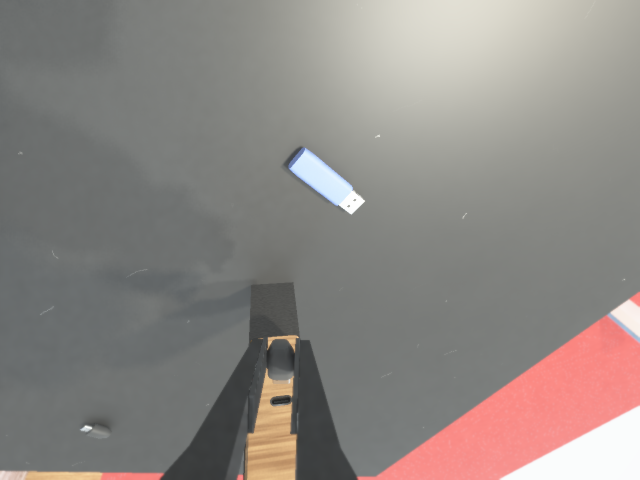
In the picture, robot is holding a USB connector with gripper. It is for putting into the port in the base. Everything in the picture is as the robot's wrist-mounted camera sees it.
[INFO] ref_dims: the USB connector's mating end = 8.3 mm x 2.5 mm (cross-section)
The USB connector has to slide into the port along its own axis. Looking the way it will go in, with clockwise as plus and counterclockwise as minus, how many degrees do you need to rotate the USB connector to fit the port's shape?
-8°
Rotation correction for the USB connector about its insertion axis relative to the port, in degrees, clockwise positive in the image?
-8
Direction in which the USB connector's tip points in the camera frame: [-0.05, 0.85, 0.52]
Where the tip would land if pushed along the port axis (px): (281, 394)
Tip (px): (281, 381)
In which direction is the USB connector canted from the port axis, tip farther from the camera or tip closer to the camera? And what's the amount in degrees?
4 degrees closer
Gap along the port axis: 11 mm
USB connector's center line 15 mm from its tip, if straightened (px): (280, 362)
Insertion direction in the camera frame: [-0.06, 0.81, 0.58]
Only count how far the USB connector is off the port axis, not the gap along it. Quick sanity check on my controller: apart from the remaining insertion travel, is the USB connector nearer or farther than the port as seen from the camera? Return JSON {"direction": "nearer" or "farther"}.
{"direction": "farther"}
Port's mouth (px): (281, 400)
